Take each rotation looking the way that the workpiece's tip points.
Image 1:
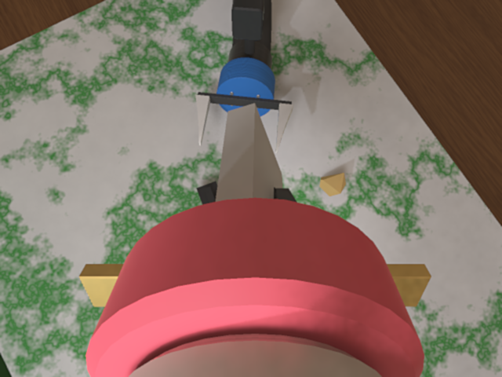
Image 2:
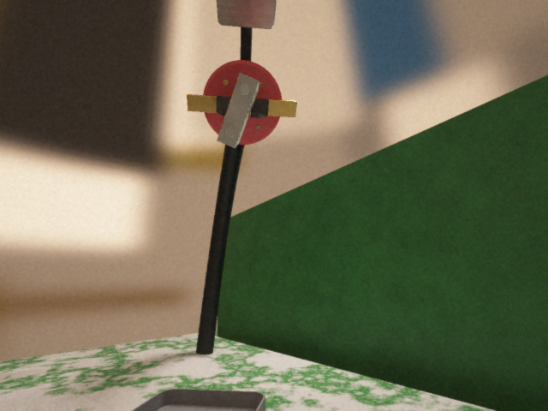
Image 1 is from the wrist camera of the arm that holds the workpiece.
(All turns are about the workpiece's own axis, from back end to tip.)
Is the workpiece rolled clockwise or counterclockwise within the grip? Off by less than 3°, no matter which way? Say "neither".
Counterclockwise
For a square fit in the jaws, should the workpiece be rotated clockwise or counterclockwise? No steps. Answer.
Clockwise
